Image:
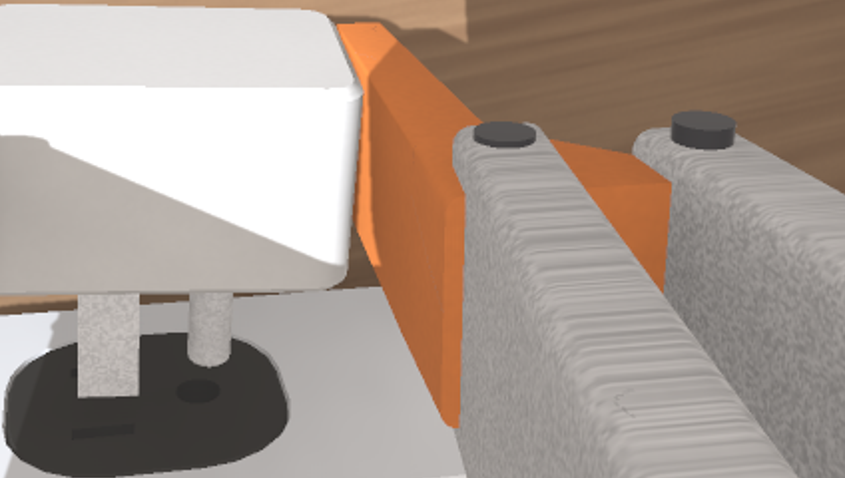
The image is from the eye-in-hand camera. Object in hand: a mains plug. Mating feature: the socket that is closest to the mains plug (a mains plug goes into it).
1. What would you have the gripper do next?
Tilt the mains plug's tail end 2° left and 6° away from the camera, pivoting on its tip. Twist it 4° counterclockwise, as seen from its tail end. Shift the mains plug 1.1 mm left and 1.6 mm away from the camera. Then guide it straight in.
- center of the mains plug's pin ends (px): (156, 358)
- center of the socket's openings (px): (146, 395)
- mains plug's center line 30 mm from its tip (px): (161, 113)
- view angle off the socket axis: 58°
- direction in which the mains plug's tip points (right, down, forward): [-0.06, 0.93, 0.37]
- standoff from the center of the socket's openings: 5.7 mm
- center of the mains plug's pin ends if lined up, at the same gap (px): (145, 351)
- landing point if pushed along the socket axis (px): (157, 402)
